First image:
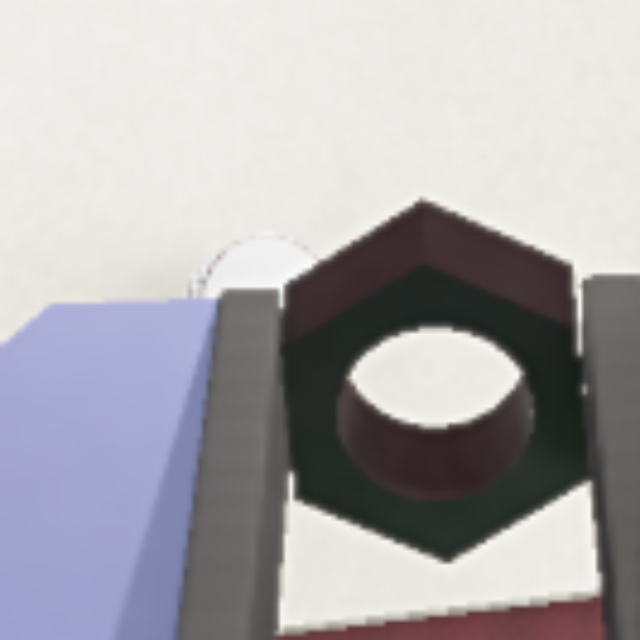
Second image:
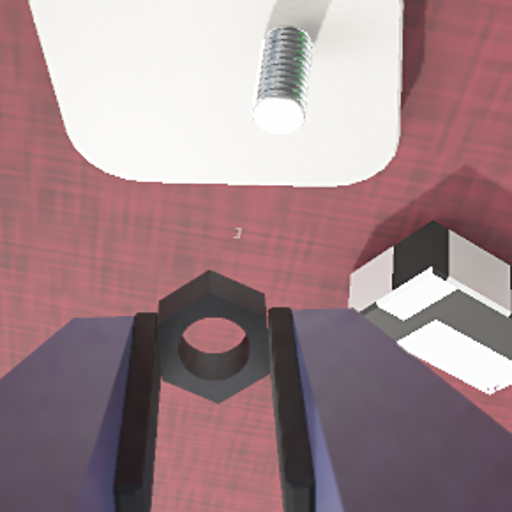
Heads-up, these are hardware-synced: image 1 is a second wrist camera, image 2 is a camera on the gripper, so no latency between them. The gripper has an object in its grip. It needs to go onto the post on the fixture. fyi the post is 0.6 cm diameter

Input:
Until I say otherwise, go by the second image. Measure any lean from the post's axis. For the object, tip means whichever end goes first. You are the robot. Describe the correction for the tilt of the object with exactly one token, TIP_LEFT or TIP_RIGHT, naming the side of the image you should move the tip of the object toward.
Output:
TIP_RIGHT

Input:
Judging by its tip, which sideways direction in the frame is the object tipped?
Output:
Left

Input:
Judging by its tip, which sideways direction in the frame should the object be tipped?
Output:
Right

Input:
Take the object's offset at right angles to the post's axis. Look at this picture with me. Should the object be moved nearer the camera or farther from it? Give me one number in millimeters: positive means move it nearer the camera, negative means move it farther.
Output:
-2.4 mm

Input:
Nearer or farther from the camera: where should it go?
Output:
farther

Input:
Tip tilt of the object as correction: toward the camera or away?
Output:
As correction, the tip should be tilted 30° toward the camera.

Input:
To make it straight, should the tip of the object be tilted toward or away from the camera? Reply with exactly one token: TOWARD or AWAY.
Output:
TOWARD

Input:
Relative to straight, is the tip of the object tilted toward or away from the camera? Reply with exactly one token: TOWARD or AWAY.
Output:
AWAY

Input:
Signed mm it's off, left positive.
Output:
3.4 mm
